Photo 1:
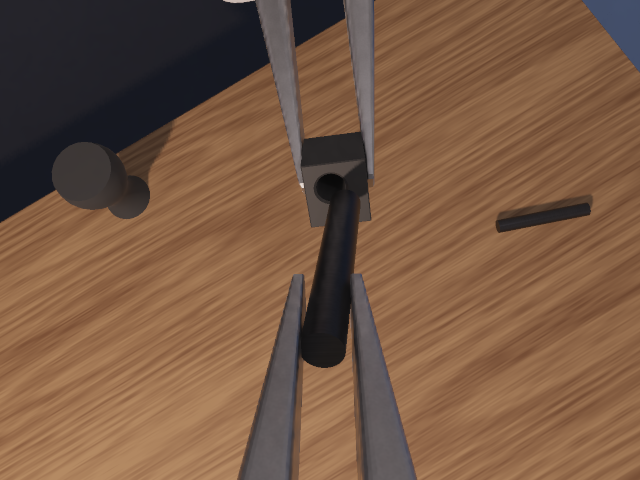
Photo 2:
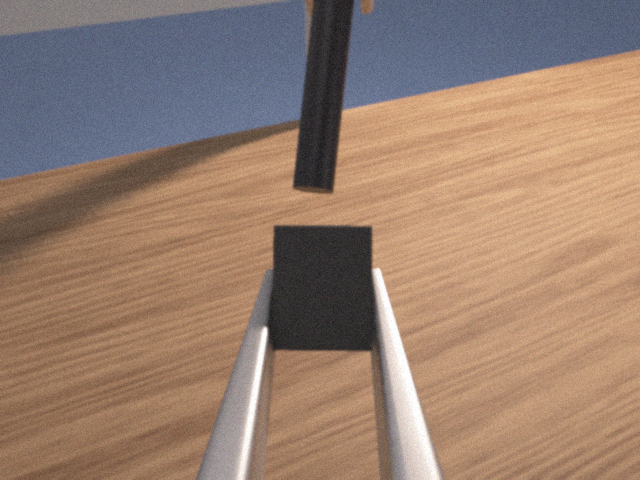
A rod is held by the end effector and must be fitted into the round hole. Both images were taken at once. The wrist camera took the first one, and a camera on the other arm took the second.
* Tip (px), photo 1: (345, 203)
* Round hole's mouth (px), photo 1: (331, 188)
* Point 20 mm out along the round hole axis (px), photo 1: (331, 210)
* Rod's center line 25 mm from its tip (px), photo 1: (340, 235)
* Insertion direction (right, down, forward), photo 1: [0.00, -0.52, 0.85]
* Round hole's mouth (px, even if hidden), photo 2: (331, 228)
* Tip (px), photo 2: (313, 190)
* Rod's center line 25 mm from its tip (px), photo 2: (322, 107)
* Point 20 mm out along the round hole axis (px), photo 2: (331, 159)
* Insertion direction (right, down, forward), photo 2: [-0.01, 1.00, -0.04]
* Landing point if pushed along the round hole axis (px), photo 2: (312, 228)
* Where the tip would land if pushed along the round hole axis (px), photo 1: (344, 191)

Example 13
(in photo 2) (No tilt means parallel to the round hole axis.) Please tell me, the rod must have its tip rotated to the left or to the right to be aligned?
To the right.

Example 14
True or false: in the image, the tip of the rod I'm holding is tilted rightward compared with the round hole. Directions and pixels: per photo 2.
False

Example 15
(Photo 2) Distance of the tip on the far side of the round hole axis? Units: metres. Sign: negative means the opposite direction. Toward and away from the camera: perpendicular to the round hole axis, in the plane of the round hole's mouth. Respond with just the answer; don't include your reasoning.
0.0021
